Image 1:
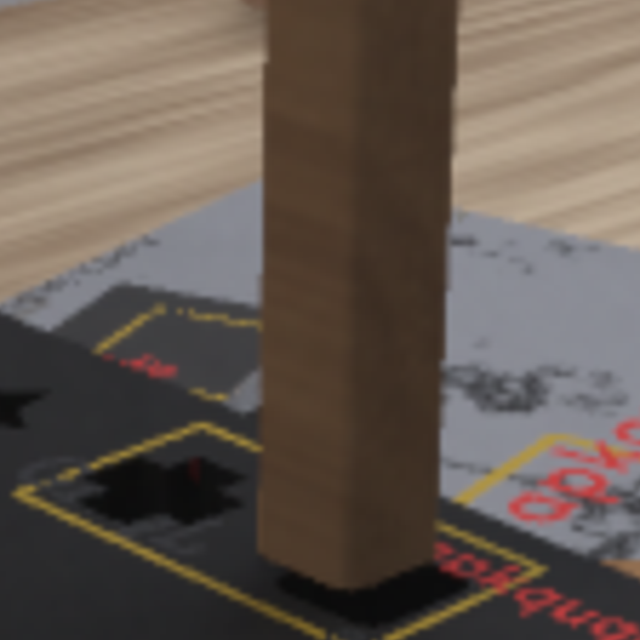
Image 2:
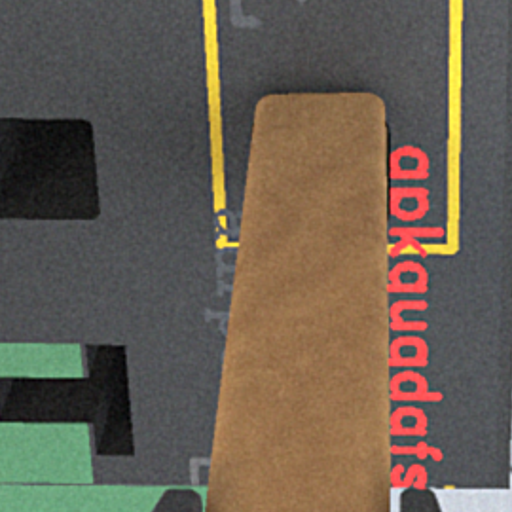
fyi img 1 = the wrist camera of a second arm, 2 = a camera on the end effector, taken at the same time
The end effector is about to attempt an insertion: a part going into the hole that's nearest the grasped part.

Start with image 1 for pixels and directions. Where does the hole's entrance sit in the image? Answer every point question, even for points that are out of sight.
x=372, y=583

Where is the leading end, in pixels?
x=347, y=555

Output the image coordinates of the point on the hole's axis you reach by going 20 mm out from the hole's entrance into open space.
x=372, y=397

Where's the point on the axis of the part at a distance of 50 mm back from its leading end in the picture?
x=360, y=64

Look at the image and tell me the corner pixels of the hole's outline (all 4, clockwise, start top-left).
x=264, y=583, x=372, y=537, x=479, y=583, x=372, y=632

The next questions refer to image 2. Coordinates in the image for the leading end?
x=321, y=149

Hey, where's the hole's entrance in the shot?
x=321, y=172

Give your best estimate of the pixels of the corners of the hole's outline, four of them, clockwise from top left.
x=250, y=110, x=390, y=112, x=390, y=232, x=255, y=230

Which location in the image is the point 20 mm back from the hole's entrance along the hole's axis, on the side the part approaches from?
x=308, y=272

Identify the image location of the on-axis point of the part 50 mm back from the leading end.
x=306, y=442

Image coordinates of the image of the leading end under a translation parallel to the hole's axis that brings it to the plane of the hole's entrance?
x=322, y=141

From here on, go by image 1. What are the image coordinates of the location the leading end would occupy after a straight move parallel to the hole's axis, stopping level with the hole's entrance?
x=347, y=570

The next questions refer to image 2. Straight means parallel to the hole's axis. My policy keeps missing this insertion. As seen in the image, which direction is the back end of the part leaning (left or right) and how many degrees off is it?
Right, 2 degrees

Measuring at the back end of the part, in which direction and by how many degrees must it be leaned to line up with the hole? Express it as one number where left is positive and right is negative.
+2°

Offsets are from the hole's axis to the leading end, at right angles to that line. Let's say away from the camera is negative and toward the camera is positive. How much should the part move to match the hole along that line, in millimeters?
-3.8 mm

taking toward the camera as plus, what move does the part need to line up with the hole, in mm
-3.8 mm

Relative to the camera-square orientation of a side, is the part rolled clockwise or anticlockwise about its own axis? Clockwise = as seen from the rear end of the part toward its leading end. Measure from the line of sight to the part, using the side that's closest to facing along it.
anticlockwise
